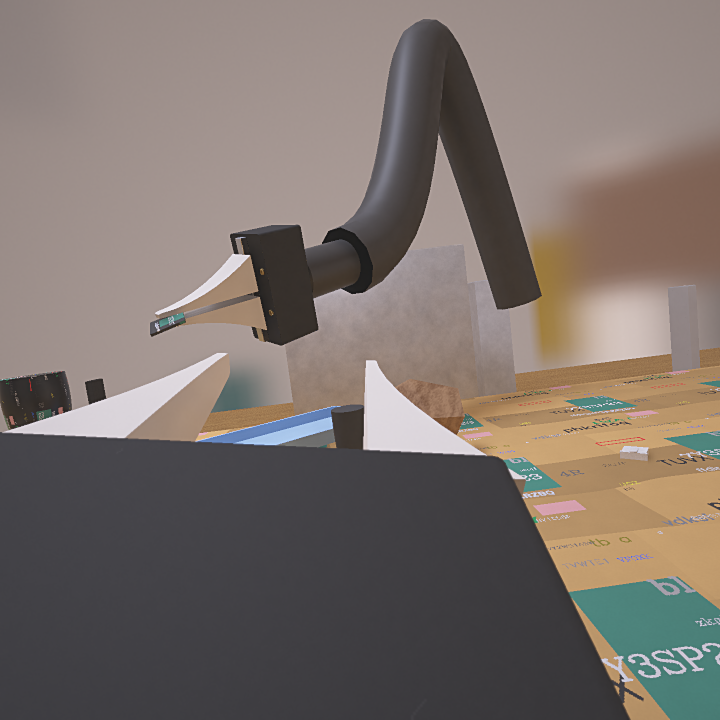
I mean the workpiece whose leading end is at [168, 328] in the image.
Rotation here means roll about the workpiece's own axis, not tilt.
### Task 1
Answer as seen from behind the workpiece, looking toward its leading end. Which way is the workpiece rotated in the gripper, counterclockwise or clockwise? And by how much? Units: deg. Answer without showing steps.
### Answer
clockwise, 10 degrees
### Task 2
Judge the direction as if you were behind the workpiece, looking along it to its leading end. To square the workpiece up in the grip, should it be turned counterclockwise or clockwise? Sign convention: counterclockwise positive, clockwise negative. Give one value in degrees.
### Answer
10
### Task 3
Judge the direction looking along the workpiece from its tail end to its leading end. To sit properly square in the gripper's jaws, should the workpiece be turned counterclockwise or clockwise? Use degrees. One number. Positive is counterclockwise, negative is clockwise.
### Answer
10
